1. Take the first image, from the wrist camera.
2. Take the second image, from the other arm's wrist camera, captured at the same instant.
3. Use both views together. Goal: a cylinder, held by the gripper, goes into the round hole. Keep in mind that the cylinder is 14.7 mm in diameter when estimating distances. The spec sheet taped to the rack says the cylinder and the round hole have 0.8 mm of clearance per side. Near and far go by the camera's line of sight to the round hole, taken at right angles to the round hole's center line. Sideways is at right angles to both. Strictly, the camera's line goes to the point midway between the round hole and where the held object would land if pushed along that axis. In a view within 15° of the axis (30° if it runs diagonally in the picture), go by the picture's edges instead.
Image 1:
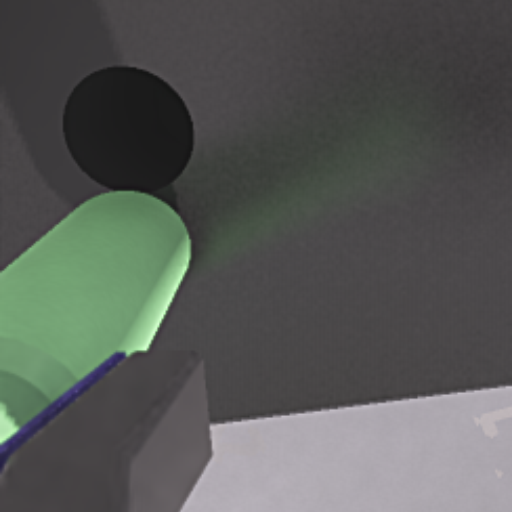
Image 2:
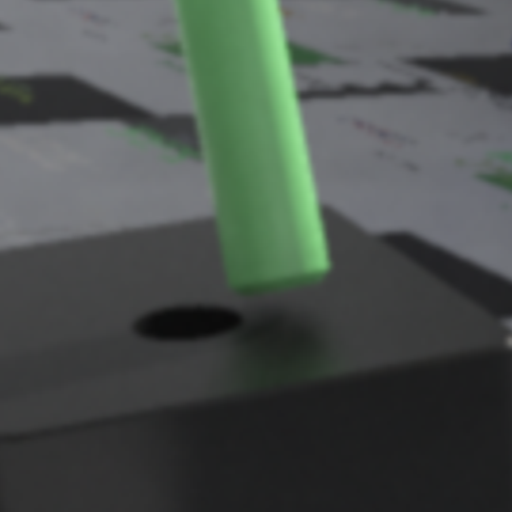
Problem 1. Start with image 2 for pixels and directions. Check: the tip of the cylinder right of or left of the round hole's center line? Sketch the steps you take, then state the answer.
Tip at (281, 288), round hole at (187, 322)
Gap along the axis ≈ 3.4 mm
Pushed straight in, it lands at (282, 310)
Its miss has a component of 95.3 px right
Scale that way ≈ 6.91 px/mm
Offset = 95.3 / 6.91 = 13.8 mm
=> right
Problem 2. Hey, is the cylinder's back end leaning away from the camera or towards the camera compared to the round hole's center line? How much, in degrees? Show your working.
If it were straight, the cylinder would be seen about 72° from end-on
It's seen about 89° from end-on
Its back end leans 89 - 72 = 17° away from the camera, so its tip points towards the camera
=> away, 17 deg
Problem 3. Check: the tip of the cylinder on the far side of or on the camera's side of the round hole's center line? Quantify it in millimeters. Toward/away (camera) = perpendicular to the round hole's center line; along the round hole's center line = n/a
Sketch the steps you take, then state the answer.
Image 2: tip at (281, 288), round hole at (187, 322)
Image 1: tip at (127, 247), round hole at (128, 130)
Let g be the gap along the axis, d the offset away from image 2's camera, and s the offset to the right in image 2
s ≈ 13.8 mm
In image 2 it looks 3.8 mm out along the axis: 0.95 g + 0.32 d - 0.01 s = 3.8
In image 1 it looks 6.2 mm out along the axis: 0.48 g - 0.75 d + 0.45 s = 6.2
Solving: g = 3.4 mm, d = 2.2 mm
=> far side, 2.2 mm
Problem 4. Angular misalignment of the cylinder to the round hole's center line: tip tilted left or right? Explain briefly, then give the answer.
Tip at (281, 288)
30 mm back along its center line: (241, 86)
If it were straight, that would be at (269, 88)
The difference has a component of 27.1 px left
At about 6.93 px/mm, that's 27.1 / 6.93 = 3.9 mm
Its back end leans asin(3.9 / 30) = 7° that way, so its tip points right
=> right
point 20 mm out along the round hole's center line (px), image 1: (36, 168)
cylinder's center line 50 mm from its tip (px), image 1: (23, 378)
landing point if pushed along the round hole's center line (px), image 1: (140, 239)
